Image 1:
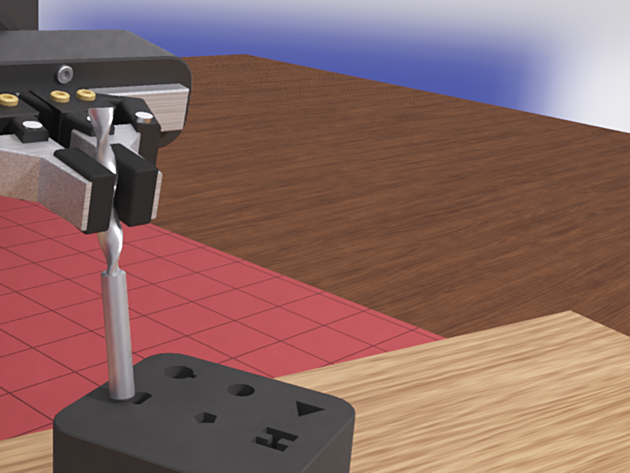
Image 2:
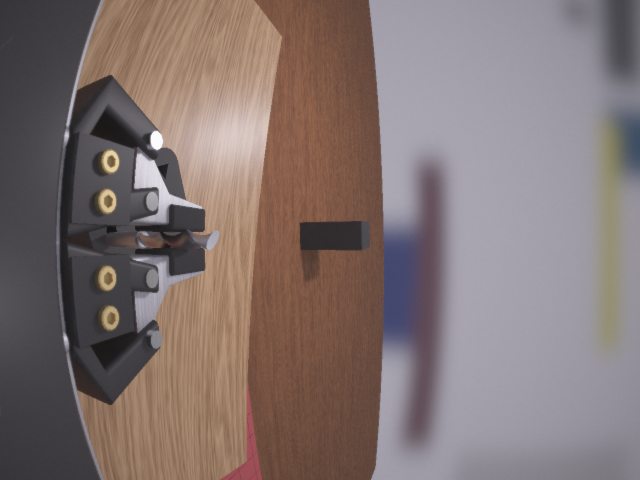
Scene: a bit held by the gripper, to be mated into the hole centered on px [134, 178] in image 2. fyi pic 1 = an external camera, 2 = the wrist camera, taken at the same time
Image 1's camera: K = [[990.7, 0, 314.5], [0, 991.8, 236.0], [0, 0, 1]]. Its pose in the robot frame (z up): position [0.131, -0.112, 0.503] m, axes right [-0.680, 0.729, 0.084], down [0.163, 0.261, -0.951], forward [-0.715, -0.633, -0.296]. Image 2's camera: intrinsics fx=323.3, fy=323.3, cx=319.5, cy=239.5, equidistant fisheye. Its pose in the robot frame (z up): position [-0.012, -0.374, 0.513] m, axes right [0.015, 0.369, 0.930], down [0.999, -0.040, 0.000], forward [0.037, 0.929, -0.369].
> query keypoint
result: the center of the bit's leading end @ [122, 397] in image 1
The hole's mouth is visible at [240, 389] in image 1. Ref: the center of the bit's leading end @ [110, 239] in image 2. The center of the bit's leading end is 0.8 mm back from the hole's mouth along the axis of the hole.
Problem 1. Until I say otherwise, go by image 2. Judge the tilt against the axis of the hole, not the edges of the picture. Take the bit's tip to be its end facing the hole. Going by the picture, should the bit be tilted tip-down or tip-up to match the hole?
tip-up

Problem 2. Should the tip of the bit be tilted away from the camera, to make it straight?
No

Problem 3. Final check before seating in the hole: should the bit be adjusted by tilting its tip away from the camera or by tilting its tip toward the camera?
It should be adjusted by tilting its tip 10° toward the camera.
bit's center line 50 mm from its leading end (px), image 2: [167, 239]
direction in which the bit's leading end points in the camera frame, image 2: [-0.85, 0.00, 0.52]
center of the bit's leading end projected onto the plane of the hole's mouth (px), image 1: [122, 400]
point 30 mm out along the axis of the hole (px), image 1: [248, 283]
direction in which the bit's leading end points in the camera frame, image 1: [0.04, 0.98, 0.18]

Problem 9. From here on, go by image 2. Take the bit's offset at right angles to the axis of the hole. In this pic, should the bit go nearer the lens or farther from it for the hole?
Farther

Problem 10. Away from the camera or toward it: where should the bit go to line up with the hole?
Away from it
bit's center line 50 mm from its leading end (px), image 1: [107, 202]
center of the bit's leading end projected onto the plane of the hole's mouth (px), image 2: [110, 239]
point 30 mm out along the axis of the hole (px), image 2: [177, 169]

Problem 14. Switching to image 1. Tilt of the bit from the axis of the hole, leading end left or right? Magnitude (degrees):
right, 6°
